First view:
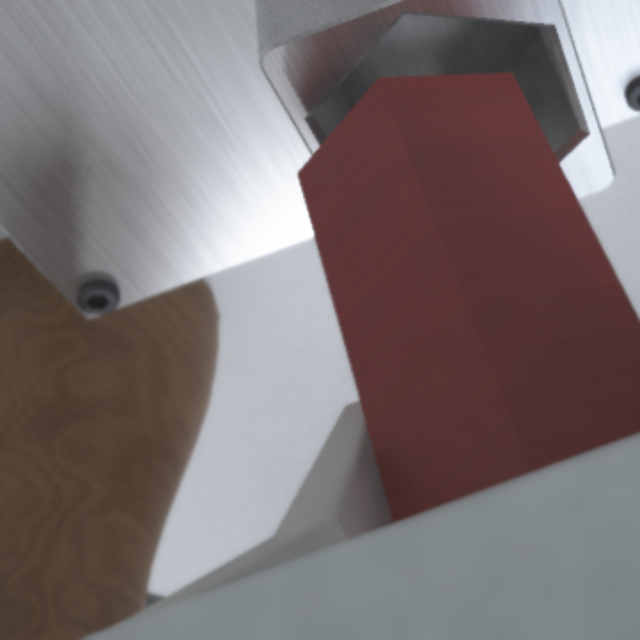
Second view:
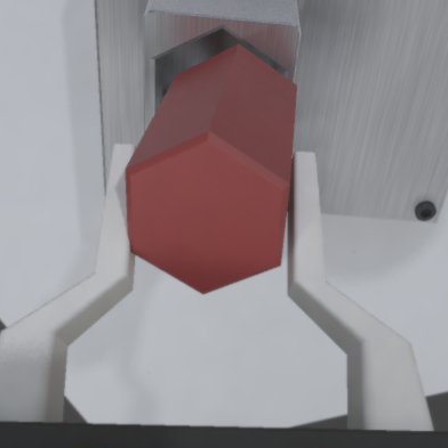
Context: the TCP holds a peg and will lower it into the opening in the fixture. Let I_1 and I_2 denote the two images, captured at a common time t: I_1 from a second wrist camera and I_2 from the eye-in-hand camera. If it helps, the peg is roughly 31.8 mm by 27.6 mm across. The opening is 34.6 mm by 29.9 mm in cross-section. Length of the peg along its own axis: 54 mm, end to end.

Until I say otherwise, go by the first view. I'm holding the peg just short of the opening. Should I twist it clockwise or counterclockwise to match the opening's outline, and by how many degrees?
Clockwise, 2 degrees.

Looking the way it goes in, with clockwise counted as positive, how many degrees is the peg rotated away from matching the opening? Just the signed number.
-2

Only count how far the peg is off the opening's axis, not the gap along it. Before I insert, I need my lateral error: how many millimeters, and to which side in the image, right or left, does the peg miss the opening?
4.3 mm, left

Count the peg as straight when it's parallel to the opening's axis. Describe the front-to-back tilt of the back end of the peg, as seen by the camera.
Leaning away from the camera

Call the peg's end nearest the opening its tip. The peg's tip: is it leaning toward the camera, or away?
toward

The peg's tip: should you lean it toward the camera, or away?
away

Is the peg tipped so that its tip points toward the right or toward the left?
Its tip points toward the left.

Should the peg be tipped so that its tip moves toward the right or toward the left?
Its tip should move toward the right.

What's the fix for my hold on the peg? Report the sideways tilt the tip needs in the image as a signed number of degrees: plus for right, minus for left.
6°
